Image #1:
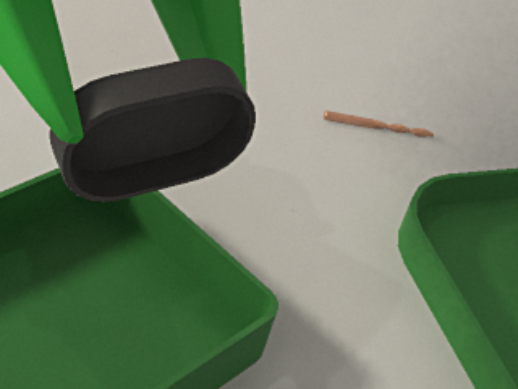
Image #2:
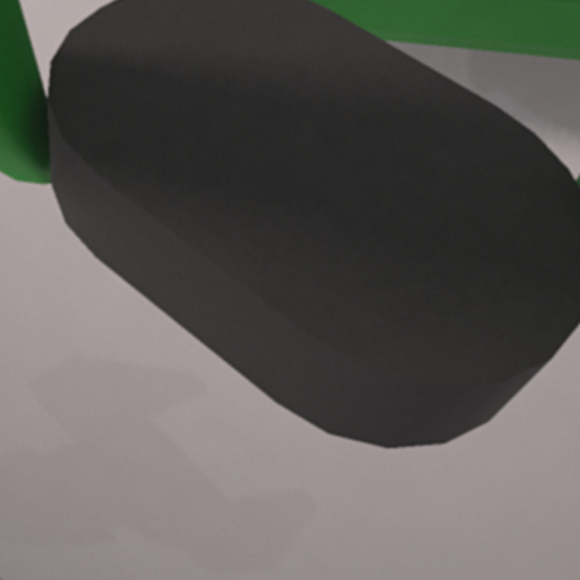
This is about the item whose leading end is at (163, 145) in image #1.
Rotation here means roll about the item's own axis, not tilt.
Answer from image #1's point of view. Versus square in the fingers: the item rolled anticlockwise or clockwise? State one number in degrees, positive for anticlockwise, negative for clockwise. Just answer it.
30.0

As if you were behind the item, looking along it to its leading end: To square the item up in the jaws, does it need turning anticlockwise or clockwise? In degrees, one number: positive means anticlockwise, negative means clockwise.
30.0
